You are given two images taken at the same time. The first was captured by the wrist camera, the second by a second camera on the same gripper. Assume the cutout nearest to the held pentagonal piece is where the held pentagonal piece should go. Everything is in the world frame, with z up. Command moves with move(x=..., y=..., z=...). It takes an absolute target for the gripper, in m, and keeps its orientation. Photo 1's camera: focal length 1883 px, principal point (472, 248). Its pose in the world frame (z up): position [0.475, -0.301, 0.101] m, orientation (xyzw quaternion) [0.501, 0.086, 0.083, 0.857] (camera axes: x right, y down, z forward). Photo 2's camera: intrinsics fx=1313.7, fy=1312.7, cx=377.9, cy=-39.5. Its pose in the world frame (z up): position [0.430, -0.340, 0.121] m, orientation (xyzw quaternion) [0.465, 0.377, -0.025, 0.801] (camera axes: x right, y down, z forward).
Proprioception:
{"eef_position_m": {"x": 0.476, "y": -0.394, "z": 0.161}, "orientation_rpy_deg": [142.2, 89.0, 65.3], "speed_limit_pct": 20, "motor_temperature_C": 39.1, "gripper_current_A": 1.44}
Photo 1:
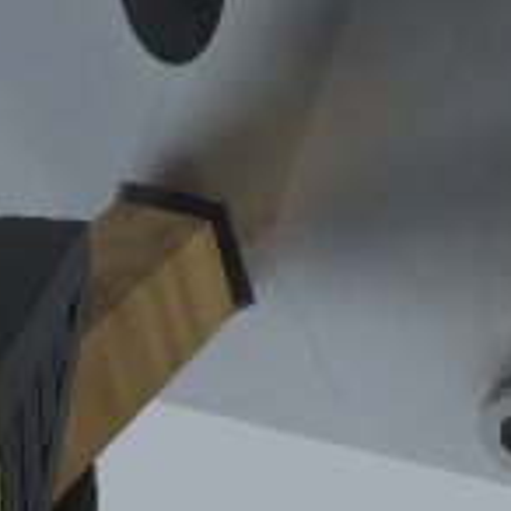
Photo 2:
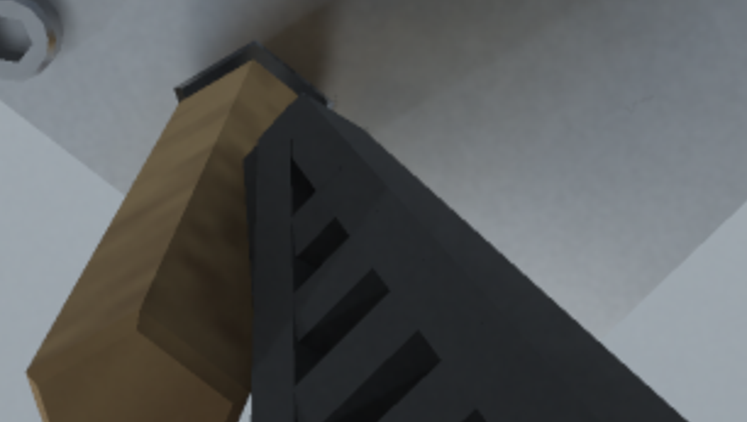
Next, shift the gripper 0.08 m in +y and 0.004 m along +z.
move(x=0.476, y=-0.314, z=0.165)
